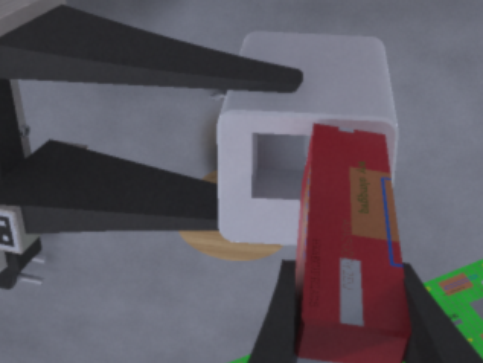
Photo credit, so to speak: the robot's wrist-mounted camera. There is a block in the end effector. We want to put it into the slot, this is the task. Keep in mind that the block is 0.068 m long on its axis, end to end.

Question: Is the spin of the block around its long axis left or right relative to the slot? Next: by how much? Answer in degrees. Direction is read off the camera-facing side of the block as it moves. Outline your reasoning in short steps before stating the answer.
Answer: Across its tip, its midline runs from (310, 152) to (375, 163)
Matched to the slot, that would run from (309, 156) to (376, 159)
So it's rolled about 7° right
=> Right, 7°
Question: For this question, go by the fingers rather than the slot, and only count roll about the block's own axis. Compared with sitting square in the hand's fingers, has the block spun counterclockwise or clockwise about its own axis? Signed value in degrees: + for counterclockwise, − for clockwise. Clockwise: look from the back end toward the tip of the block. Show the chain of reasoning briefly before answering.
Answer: Across its tip, its midline runs from (310, 152) to (375, 163)
Square in the fingers, that would run from (309, 156) to (376, 159)
So it's rolled about 7° clockwise
=> -7
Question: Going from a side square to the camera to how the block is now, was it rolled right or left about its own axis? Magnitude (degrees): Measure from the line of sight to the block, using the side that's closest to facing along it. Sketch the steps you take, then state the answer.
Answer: Across its tip, its midline runs from (310, 152) to (375, 163)
Square to the camera, that would run from (309, 158) to (376, 157)
So it's rolled about 11° right
=> Right, 11°
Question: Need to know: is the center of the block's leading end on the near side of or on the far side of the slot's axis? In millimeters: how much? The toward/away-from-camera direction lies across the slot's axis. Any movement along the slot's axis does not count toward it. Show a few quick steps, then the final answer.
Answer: Tip at (342, 157), slot at (290, 167)
Gap along the axis ≈ 0.2 mm
Pushed straight in, it lands at (342, 157)
Its miss has a component of 12.7 px to the near side
Scale that way ≈ 3.0 px/mm
Offset = 12.7 / 3.0 = 4.2 mm
=> Near side, 4.2 mm
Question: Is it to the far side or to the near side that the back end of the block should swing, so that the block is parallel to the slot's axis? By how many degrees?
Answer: 0°
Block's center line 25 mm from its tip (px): (344, 215)
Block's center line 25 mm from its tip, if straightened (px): (344, 215)
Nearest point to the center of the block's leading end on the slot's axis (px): (290, 168)
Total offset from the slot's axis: 15.4 mm
